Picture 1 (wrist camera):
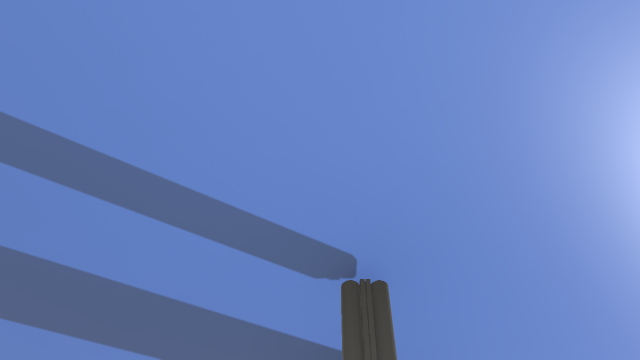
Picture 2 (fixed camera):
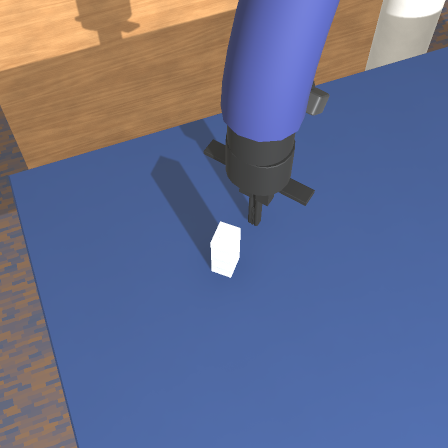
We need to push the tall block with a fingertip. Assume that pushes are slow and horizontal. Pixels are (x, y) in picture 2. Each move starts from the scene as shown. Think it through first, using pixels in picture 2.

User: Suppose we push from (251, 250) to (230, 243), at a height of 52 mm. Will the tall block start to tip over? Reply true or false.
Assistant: Center of mass: (225, 250)
The push is 52 mm up, and the edge of the base is 11 mm past the center of mass.
Tipping takes table friction over about 0.2, and most tables have more.
Answer: true

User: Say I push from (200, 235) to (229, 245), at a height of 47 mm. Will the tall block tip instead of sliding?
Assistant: Center of mass: (225, 250)
The push is 47 mm up, and the edge of the base is 11 mm past the center of mass.
Tipping takes table friction over about 0.2, and most tables have more.
Answer: Yes
